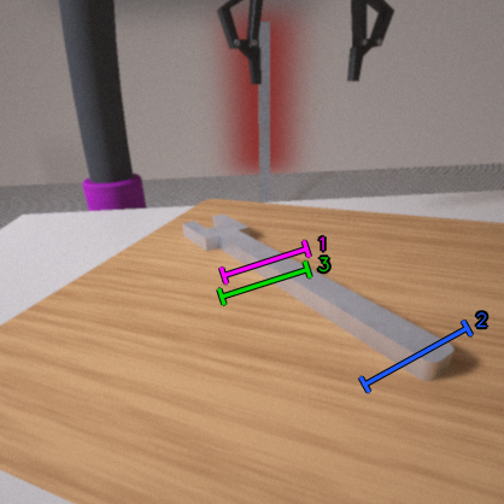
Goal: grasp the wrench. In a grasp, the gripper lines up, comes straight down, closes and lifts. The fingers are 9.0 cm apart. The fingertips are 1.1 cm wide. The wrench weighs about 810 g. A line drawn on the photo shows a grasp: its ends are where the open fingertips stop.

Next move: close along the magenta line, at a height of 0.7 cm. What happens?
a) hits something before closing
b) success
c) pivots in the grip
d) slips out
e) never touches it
b
